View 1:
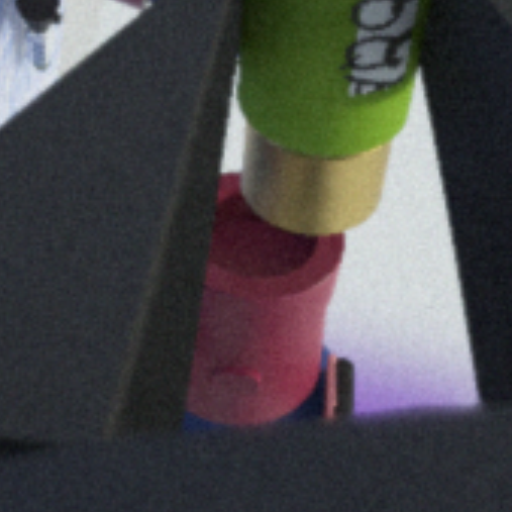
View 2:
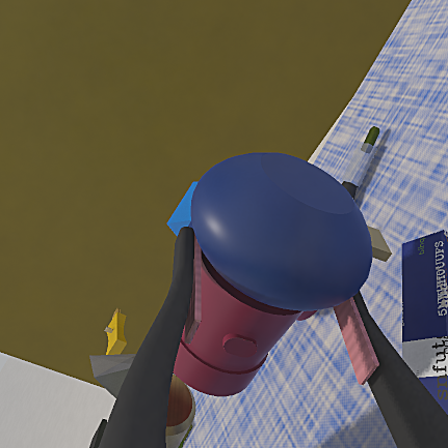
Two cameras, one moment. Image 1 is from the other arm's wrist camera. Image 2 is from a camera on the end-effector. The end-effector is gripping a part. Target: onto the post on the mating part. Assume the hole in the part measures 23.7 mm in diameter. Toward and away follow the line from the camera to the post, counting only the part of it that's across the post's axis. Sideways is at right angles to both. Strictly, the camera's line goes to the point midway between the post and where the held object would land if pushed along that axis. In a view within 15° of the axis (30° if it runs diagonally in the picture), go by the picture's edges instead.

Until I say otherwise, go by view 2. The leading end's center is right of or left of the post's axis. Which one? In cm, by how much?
0.53 cm right
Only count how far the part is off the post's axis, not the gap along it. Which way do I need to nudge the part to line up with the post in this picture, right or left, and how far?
Left, 5.3 mm
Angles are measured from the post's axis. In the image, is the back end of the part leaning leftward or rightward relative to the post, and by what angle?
Rightward, 2°
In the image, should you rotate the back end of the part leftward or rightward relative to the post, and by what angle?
Leftward, 2°
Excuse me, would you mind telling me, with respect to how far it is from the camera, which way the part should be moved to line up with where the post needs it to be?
Nearer the camera
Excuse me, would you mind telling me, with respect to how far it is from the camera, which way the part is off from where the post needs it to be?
Too far from the camera
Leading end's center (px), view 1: (255, 230)
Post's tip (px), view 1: (310, 192)
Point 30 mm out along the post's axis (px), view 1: (293, 309)
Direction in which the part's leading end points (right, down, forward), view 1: [0.07, -0.83, -0.55]
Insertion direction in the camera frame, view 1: [0.03, -0.83, -0.55]
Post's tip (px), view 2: (164, 397)
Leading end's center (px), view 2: (207, 349)
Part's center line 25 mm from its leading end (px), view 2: (238, 297)
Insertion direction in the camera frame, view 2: [-0.34, 0.83, 0.45]
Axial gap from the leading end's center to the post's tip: 1.77 cm
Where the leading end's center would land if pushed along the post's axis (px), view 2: (189, 383)
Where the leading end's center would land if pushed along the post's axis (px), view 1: (261, 157)
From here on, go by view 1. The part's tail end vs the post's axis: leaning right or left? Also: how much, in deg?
2° left
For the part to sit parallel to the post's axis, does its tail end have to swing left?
No
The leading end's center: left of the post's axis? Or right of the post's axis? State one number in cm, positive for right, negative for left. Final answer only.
-0.89
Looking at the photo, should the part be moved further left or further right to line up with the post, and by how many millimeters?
Further right, 8.9 mm
